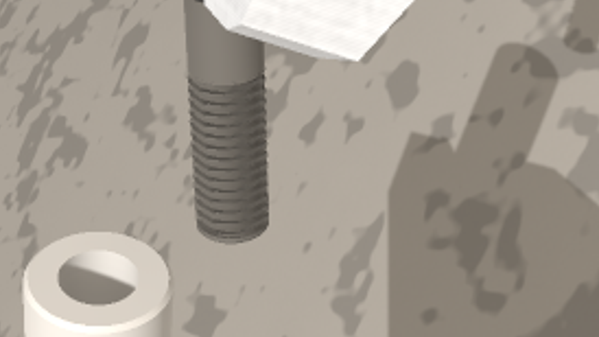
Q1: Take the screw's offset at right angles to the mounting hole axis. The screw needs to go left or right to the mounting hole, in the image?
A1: Left
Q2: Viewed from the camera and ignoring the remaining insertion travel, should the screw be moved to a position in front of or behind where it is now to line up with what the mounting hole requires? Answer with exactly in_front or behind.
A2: in_front
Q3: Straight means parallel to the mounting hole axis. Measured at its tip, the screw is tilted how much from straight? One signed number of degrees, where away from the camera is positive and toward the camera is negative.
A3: -6°
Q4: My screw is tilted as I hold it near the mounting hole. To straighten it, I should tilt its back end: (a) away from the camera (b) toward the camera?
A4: b
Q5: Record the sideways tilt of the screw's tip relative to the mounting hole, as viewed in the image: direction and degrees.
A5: Right, 5°
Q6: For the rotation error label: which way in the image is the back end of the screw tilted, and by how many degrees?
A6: Left, 5°
